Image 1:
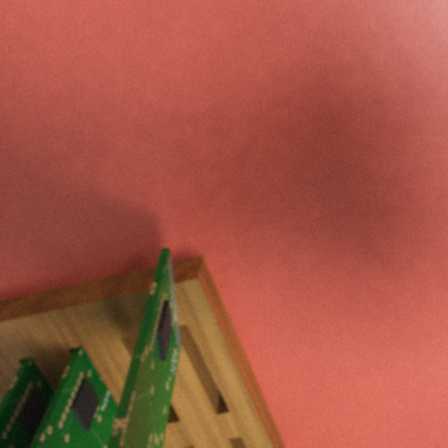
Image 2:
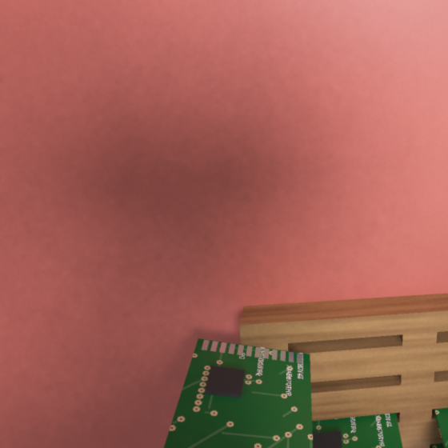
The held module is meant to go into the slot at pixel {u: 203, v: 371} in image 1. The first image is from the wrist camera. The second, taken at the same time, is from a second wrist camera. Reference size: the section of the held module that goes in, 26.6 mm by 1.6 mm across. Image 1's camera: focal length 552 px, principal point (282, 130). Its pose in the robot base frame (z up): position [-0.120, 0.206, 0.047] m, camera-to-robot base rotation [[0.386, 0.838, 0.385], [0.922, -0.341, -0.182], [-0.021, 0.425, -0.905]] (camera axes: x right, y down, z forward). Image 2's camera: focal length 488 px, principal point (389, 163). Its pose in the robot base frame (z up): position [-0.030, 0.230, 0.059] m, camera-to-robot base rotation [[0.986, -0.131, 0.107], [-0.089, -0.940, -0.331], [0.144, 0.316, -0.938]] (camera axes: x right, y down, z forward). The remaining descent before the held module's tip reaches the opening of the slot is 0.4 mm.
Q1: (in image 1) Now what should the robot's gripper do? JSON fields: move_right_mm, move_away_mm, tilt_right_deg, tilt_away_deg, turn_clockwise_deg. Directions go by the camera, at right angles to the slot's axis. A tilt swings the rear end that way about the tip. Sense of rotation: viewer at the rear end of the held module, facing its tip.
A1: {"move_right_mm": 10.0, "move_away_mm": 19.6, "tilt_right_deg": -3, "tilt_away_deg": 0, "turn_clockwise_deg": -16}
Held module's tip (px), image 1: (172, 298)
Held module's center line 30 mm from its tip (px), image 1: (142, 433)
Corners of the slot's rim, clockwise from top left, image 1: (173, 327), (188, 323), (230, 412), (216, 414)
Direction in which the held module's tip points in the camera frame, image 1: [-0.02, -0.44, 0.90]
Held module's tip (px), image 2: (254, 348)
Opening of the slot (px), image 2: (346, 344)
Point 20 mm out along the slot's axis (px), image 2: (352, 407)
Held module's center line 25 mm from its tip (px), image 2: (243, 431)
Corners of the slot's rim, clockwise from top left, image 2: (287, 343), (402, 334), (402, 345), (288, 354)
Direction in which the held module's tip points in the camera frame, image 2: [-0.17, -0.28, 0.94]
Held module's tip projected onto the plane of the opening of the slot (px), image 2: (255, 347)
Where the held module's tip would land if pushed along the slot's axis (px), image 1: (172, 297)
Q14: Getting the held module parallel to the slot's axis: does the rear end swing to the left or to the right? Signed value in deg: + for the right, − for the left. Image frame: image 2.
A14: -1.6
